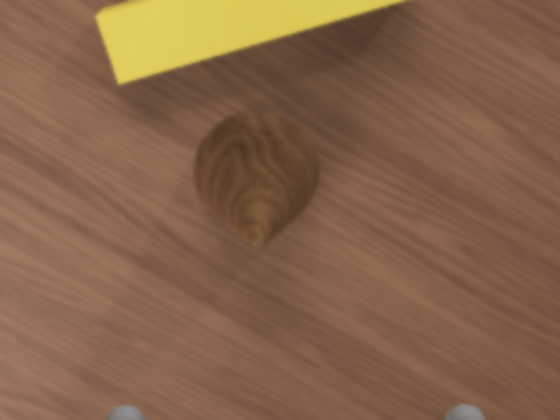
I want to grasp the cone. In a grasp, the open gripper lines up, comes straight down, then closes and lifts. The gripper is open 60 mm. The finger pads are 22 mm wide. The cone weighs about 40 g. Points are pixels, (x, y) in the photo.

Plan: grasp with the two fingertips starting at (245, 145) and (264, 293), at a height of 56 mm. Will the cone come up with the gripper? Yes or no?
Yes
